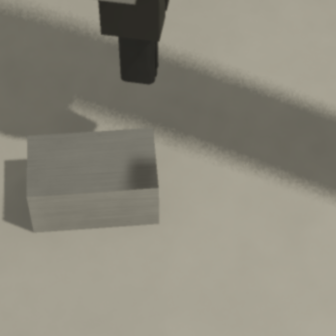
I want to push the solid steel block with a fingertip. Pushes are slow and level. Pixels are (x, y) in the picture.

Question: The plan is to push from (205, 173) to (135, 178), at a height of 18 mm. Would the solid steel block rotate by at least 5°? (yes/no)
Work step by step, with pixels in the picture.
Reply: In the picture, it goes mostly left.
The center of mass is at (93, 180).
The push's line passes through the center of mass.
Pushing left, through the center of mass, slides it with almost no turn.
Answer: no
